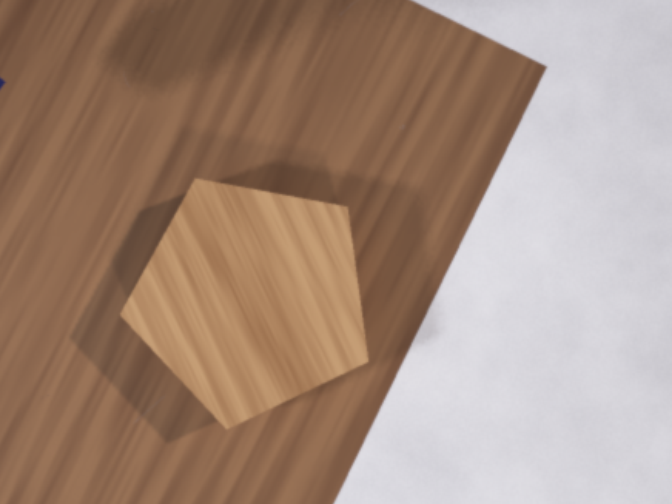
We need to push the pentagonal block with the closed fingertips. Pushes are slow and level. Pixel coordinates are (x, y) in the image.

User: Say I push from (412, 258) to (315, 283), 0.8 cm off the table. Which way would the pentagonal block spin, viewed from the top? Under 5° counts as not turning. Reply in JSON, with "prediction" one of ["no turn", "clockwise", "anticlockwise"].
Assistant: {"prediction": "no turn"}
